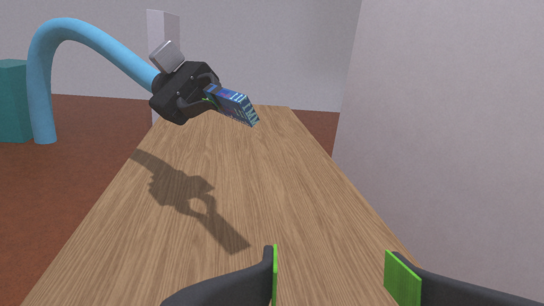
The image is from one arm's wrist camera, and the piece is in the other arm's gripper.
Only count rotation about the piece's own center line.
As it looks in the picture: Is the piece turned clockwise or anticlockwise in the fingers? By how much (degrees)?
clockwise, 8.9°

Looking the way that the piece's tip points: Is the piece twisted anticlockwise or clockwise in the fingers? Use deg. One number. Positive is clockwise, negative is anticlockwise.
-8.9
